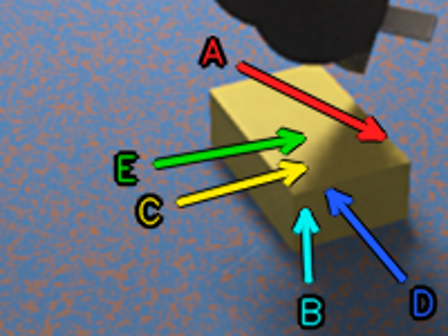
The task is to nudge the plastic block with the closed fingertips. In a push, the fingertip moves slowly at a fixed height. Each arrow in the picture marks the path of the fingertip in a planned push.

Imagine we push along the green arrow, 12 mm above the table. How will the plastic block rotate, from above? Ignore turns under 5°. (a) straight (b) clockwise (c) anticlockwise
b
